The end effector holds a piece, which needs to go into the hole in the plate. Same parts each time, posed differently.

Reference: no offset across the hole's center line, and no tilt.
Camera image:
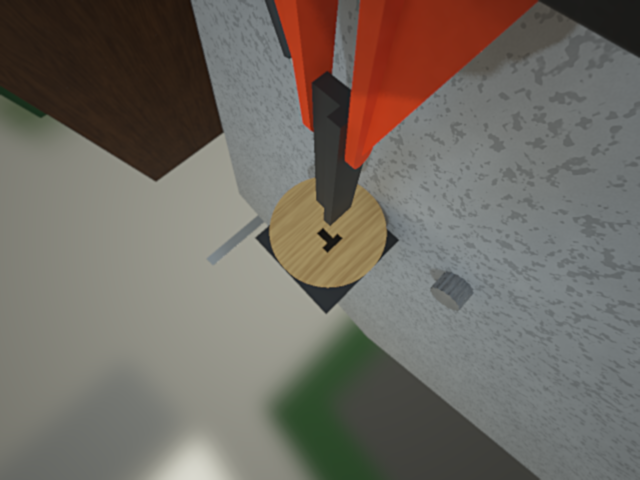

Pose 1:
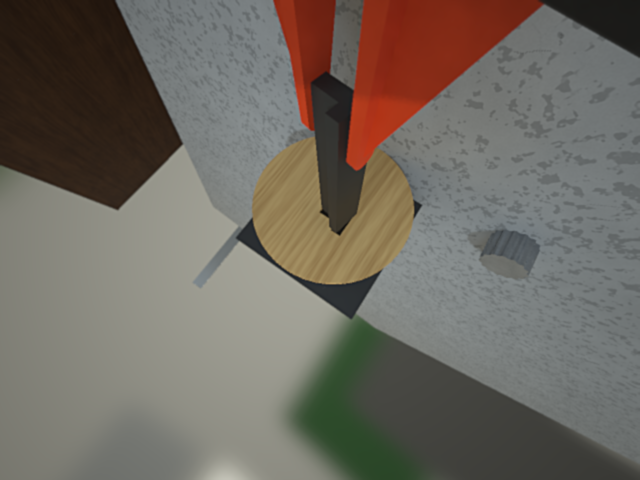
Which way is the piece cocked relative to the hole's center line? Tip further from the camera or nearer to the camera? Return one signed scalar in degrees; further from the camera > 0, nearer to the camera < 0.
-3.4

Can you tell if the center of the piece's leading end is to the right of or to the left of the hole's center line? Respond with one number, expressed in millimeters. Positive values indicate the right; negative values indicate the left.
+0.1
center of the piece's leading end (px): (335, 213)
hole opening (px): (335, 215)
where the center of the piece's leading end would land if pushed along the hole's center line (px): (335, 215)

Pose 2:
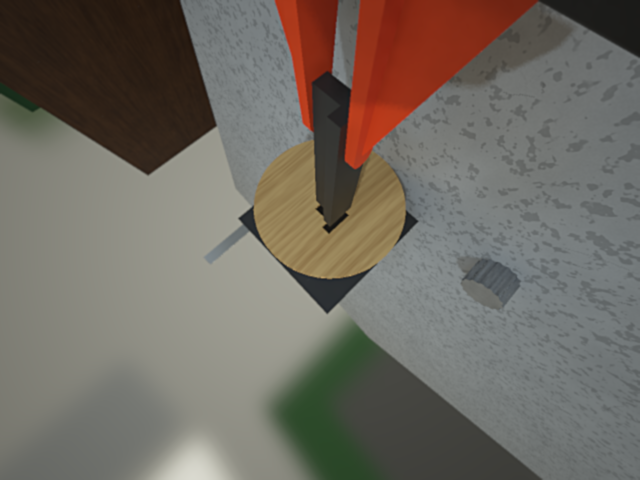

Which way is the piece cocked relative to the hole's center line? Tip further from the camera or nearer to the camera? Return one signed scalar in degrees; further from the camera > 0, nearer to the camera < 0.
-0.1

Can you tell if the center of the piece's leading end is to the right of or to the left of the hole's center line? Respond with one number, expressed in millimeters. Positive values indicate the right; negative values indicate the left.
+0.2
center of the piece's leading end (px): (330, 206)
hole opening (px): (329, 214)
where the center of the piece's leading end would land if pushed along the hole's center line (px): (329, 214)

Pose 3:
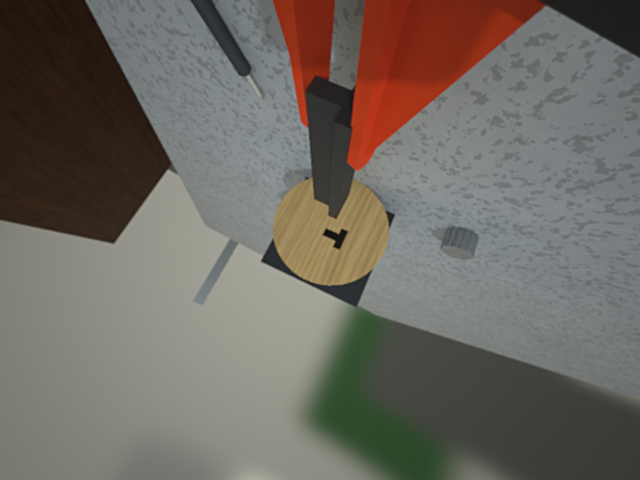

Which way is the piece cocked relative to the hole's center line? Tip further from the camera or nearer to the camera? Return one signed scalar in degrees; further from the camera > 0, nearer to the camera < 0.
+2.5

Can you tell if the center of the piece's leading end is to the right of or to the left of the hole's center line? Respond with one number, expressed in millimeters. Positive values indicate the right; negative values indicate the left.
-6.2
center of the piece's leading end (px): (329, 200)
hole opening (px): (334, 235)
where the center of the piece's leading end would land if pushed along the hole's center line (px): (327, 233)

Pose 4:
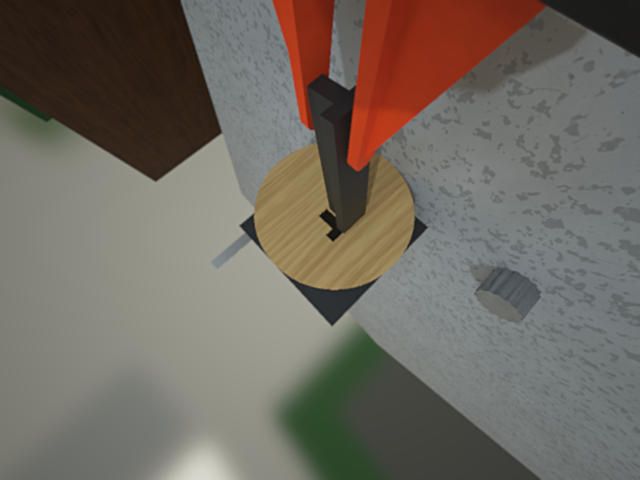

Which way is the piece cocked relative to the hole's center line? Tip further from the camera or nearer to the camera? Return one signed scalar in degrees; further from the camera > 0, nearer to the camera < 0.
-2.6

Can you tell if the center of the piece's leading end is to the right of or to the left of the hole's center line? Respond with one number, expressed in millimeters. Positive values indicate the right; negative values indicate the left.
+6.3
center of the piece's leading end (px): (344, 214)
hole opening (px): (333, 221)
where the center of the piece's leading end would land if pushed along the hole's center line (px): (343, 217)

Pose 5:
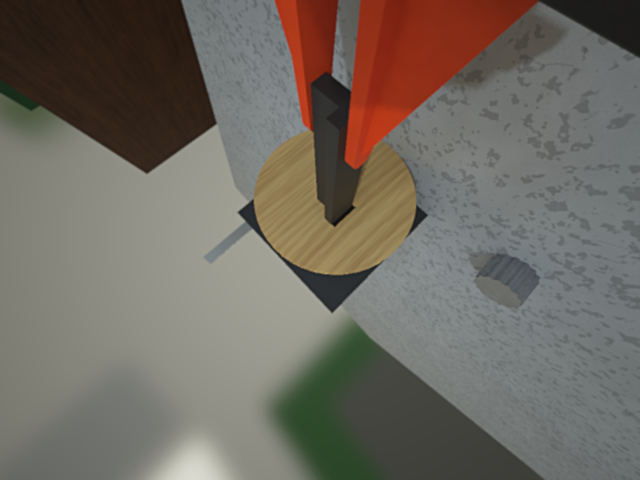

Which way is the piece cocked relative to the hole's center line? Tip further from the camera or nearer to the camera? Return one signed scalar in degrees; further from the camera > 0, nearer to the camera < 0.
+1.1

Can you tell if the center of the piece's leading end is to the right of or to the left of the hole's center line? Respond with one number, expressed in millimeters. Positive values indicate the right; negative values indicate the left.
-2.2
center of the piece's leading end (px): (331, 205)
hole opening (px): (334, 206)
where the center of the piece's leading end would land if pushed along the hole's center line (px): (331, 205)

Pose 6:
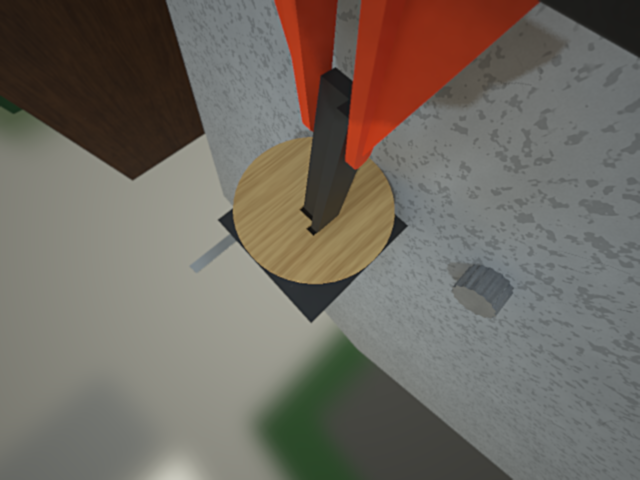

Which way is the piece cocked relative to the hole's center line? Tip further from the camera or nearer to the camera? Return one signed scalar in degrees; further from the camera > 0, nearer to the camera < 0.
-2.8

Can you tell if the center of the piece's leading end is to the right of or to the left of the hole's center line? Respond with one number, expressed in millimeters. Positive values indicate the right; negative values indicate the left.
+2.3
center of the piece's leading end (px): (317, 213)
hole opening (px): (314, 215)
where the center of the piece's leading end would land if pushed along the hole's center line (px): (317, 215)

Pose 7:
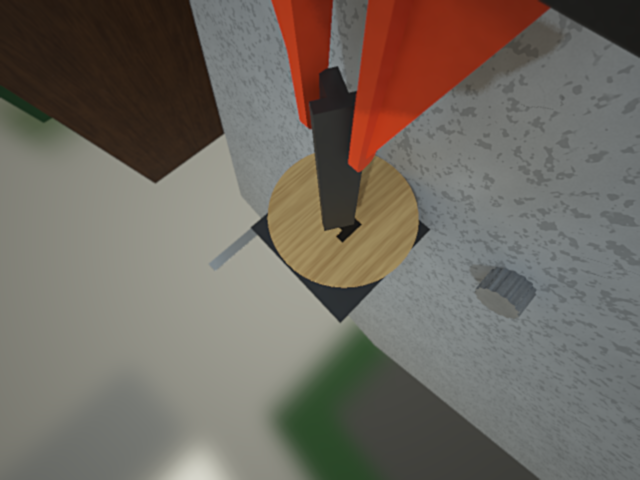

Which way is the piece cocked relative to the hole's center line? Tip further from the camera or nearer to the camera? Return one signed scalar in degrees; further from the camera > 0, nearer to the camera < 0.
-3.4

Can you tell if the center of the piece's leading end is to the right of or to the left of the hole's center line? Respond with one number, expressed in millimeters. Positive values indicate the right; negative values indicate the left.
-5.4
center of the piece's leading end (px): (335, 214)
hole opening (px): (342, 223)
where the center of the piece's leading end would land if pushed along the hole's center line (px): (334, 223)
